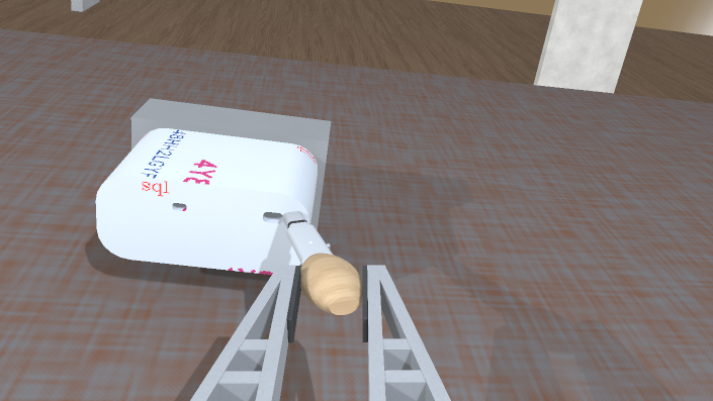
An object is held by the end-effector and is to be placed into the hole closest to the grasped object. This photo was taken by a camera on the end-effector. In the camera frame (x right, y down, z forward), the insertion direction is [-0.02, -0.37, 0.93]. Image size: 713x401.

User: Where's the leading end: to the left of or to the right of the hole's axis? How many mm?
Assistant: right, 6.0 mm
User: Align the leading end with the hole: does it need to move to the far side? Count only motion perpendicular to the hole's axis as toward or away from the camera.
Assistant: yes
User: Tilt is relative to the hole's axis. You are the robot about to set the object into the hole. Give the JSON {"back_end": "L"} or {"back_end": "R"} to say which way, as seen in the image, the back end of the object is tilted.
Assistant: {"back_end": "R"}
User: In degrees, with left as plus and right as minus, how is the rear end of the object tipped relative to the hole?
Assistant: -14°
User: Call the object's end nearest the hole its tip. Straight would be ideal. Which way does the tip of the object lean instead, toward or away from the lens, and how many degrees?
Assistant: Away from the lens, 17°
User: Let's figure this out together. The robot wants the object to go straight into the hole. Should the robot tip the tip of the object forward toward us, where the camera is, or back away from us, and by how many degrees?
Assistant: Forward toward us, 17 degrees.
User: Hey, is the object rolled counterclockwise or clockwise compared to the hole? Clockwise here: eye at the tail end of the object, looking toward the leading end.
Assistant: counterclockwise
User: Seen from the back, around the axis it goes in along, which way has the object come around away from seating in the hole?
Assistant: Counterclockwise
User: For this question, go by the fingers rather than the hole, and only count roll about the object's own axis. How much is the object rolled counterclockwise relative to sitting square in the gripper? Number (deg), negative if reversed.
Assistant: 2
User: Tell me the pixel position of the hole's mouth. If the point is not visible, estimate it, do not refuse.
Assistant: (273,217)
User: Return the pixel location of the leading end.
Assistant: (292,216)
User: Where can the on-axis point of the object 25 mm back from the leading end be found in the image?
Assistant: (308,244)
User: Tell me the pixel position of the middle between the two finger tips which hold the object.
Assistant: (331,276)
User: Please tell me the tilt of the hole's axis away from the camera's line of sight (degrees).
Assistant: 33°
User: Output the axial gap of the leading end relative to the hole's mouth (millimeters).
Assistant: 1.2 mm
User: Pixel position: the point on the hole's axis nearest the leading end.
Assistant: (272,219)
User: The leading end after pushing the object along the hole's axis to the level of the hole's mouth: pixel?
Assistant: (292,214)
